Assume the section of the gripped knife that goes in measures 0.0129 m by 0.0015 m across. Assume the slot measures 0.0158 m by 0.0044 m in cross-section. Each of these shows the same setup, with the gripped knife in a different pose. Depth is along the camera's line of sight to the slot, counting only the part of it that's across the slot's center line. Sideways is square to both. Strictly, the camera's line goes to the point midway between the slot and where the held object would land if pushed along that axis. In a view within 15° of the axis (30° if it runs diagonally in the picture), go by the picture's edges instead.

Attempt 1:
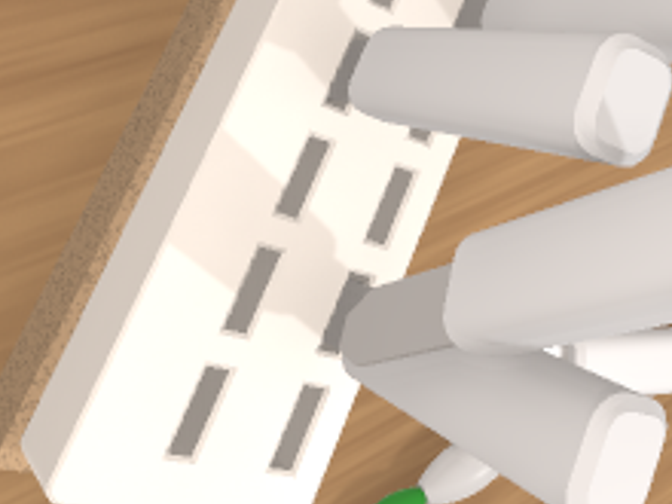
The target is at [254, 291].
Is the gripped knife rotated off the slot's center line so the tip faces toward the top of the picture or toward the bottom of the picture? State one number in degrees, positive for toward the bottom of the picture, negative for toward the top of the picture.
19
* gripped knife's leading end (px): [344, 332]

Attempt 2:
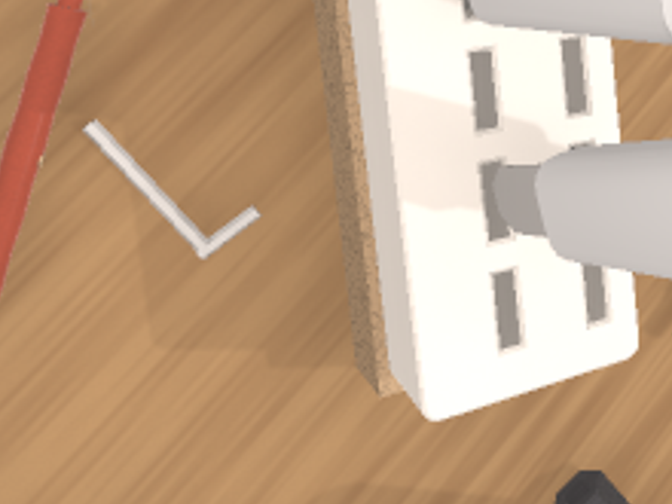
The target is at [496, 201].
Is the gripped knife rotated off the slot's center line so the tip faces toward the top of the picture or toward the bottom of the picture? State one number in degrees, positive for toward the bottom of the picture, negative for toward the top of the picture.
7
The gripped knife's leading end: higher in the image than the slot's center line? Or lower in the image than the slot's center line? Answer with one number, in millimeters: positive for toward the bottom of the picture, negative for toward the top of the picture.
0
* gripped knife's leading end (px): [497, 198]

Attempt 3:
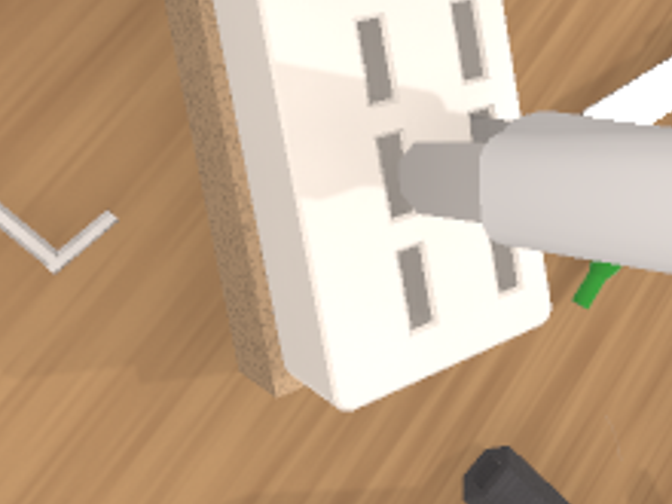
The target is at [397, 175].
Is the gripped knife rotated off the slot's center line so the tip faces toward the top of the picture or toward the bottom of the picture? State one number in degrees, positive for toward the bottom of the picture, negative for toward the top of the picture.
4
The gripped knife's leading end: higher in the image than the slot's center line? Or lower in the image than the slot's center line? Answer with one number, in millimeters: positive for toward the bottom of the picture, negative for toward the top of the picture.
0
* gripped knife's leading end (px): [401, 175]

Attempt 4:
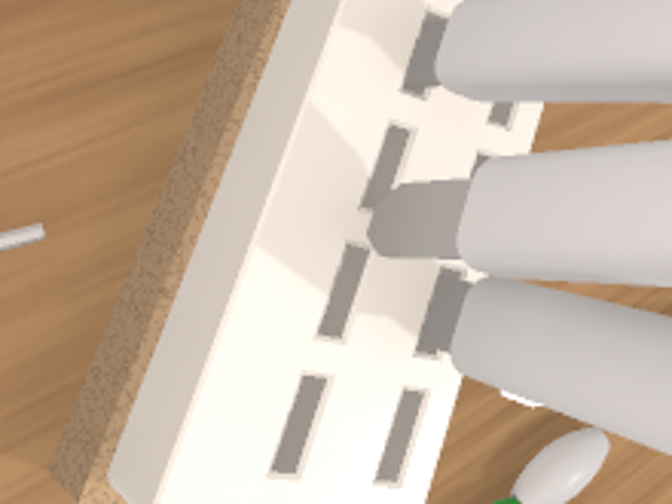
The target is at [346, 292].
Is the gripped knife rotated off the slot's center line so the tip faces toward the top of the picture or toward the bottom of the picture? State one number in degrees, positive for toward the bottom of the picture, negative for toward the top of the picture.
5
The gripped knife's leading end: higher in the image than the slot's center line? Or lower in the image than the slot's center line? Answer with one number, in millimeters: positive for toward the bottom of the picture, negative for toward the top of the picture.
-13
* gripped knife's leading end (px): [372, 220]

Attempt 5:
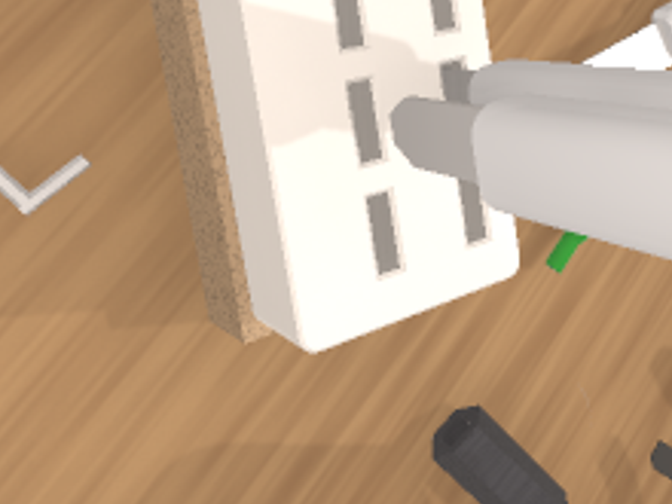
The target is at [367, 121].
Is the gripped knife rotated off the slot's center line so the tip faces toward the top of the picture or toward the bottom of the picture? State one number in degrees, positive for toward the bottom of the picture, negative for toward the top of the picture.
0
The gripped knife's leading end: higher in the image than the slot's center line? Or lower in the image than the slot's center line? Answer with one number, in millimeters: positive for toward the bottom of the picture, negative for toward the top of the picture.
0
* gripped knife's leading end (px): [393, 128]

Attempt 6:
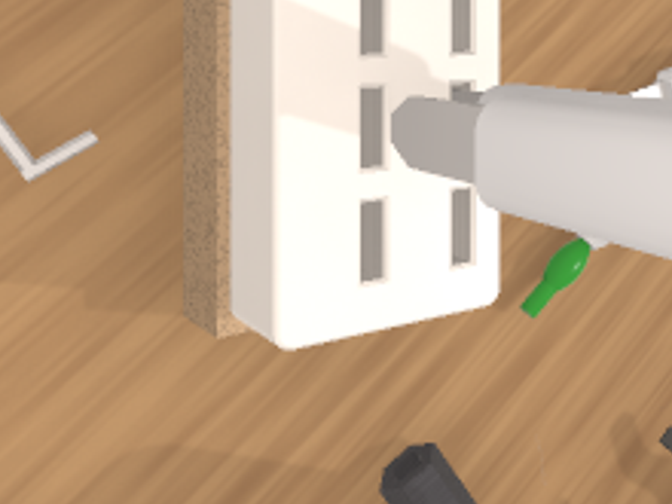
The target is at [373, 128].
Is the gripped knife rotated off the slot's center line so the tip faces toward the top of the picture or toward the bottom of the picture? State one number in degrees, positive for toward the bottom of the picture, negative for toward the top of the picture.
0
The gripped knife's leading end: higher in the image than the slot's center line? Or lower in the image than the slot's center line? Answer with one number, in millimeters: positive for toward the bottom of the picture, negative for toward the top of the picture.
-1
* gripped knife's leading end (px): [393, 128]

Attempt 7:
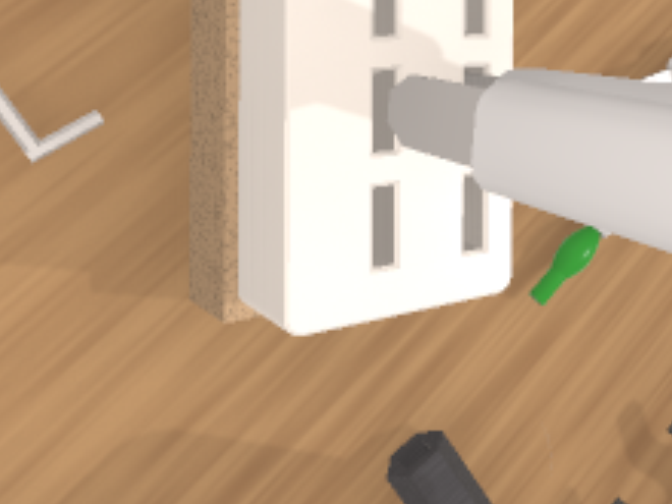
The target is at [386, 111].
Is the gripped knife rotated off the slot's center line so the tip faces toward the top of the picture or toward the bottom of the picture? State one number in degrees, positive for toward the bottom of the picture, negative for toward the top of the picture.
-1
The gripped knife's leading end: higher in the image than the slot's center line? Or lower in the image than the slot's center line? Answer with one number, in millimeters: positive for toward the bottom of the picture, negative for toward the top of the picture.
-1
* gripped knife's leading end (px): [390, 105]
